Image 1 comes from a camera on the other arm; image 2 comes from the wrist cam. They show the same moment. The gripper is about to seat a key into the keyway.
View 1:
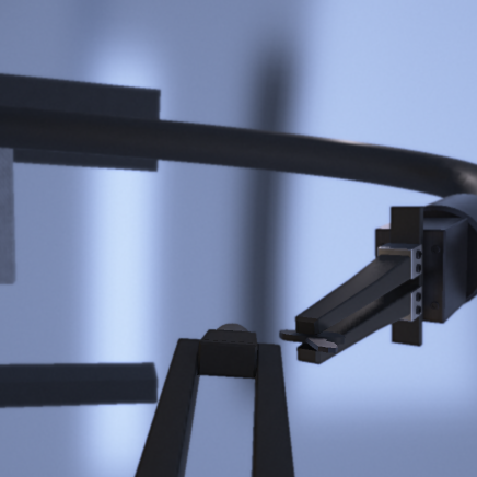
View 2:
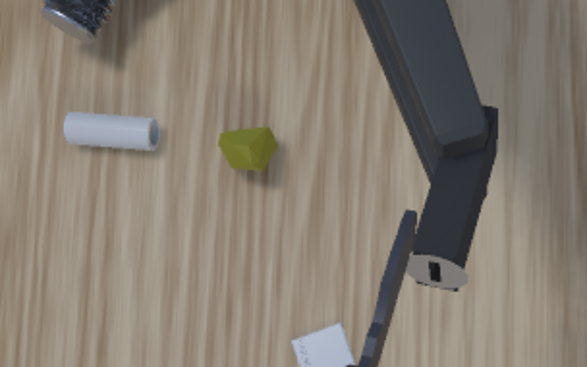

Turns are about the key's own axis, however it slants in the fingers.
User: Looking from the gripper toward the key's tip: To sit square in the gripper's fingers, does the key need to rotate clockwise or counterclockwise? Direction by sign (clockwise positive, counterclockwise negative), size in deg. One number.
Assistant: 8.1
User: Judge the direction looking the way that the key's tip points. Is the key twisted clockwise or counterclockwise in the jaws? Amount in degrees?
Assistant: 8.1° counterclockwise
